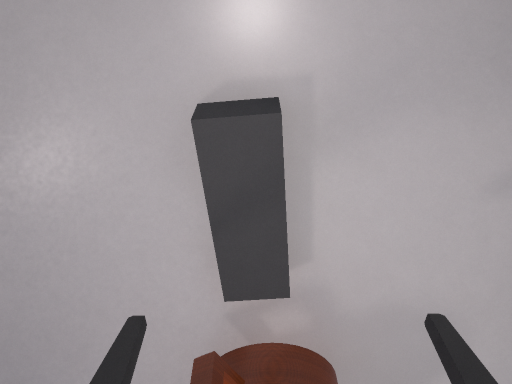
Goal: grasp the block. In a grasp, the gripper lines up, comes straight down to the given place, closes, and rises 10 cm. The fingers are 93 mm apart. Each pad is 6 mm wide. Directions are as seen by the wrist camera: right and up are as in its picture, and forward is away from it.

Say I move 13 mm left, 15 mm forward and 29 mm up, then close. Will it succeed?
No.
